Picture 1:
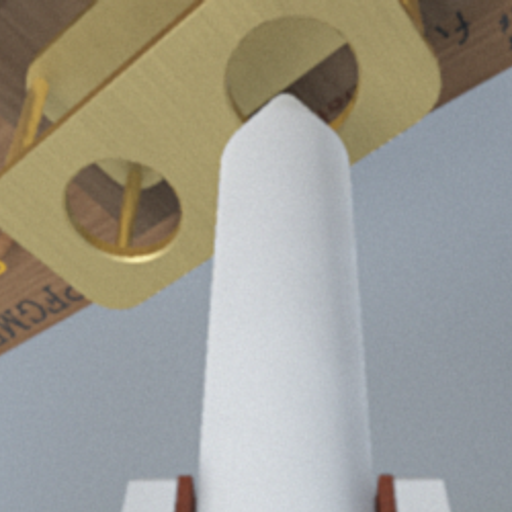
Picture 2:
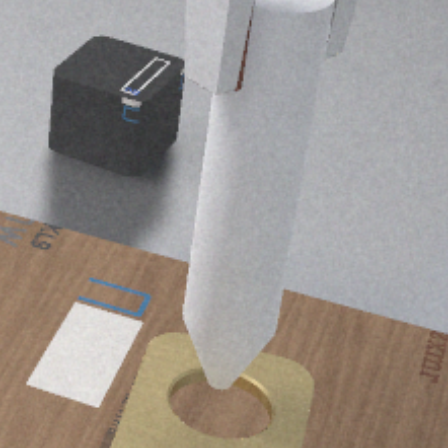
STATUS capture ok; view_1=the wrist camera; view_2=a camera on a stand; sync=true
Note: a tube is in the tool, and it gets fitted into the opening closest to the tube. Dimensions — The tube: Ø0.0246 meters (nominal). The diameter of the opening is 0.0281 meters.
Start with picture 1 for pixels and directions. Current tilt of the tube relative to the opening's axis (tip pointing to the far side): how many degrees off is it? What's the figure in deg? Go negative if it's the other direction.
0
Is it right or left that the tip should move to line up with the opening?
Right
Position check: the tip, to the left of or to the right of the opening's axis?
Left
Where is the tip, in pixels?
(284, 108)
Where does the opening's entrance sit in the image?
(293, 87)
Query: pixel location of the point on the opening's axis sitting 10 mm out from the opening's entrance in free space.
(293, 113)
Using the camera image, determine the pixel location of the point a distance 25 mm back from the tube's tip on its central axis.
(284, 181)
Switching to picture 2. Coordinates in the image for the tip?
(219, 382)
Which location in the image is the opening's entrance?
(221, 401)
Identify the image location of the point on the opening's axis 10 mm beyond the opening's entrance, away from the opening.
(225, 374)
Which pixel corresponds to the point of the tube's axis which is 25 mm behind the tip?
(230, 311)
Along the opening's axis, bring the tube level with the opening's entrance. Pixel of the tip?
(216, 404)
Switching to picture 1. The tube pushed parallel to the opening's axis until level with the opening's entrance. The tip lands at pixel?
(284, 87)
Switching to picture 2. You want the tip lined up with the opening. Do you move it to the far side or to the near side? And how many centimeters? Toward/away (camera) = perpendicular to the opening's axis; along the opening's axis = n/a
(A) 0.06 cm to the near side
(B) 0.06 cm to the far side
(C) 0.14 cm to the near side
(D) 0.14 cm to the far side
D
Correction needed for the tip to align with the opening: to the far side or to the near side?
Far side
